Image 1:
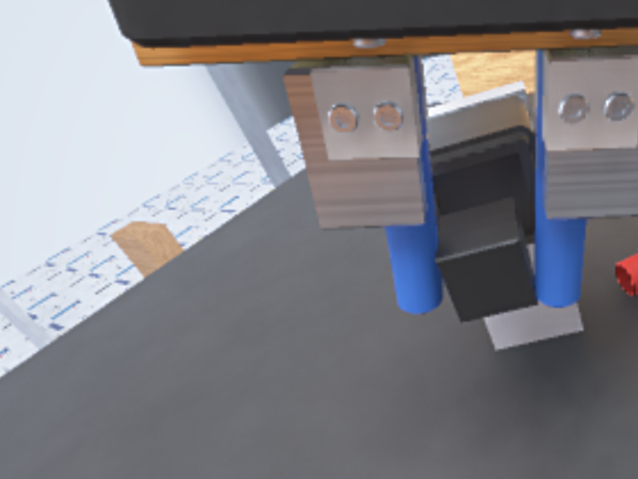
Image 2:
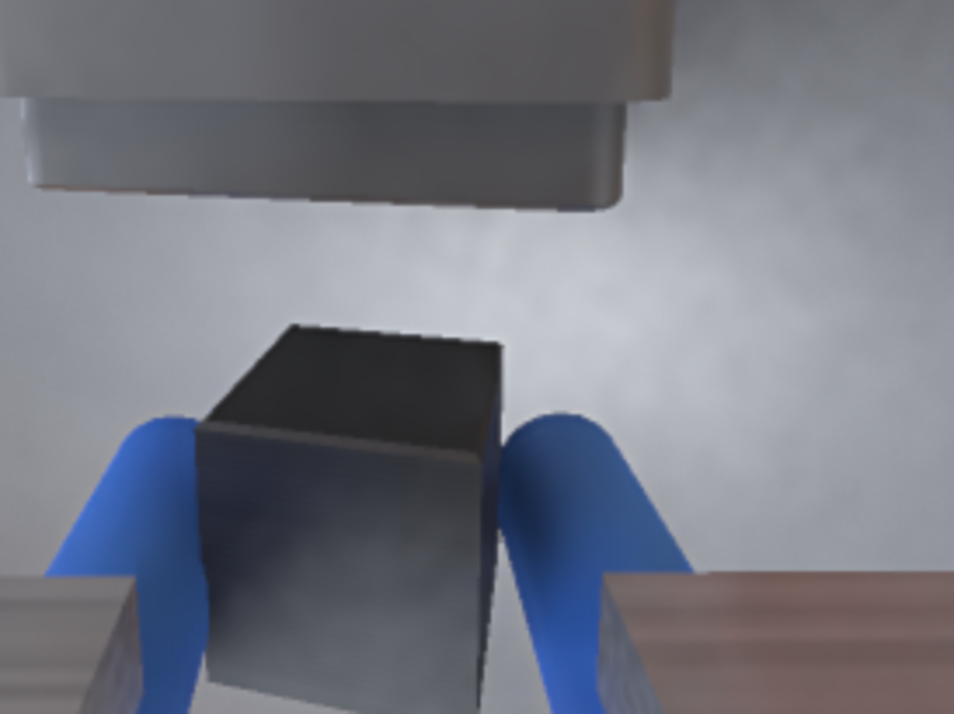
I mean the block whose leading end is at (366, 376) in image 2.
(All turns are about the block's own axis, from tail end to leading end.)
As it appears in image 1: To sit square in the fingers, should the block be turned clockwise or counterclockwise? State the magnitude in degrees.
14° clockwise

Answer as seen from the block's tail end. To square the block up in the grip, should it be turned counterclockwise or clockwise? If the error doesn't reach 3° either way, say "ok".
clockwise

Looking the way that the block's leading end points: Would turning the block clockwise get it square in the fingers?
yes
